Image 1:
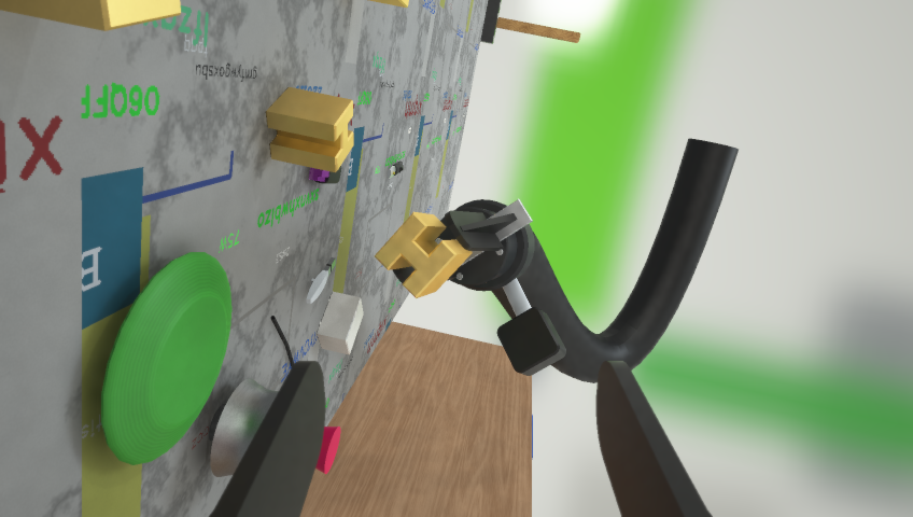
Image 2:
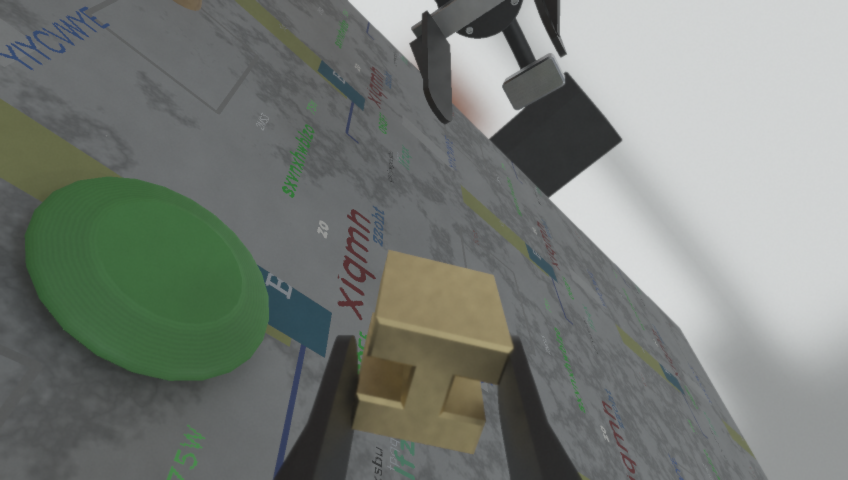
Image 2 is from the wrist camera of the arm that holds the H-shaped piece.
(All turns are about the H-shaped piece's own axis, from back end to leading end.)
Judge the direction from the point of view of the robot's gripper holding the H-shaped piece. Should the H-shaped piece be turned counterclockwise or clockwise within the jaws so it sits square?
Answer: Counterclockwise

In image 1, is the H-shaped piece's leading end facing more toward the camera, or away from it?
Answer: Toward

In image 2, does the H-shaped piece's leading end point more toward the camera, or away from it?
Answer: Away
